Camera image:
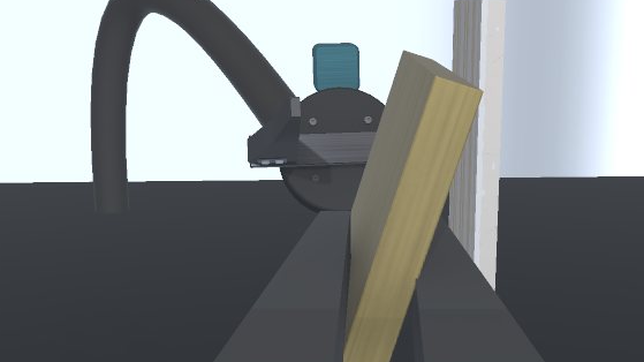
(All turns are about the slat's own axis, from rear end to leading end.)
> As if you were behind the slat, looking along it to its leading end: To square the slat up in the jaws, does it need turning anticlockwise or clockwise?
anticlockwise
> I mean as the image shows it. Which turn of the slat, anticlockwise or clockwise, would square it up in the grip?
anticlockwise
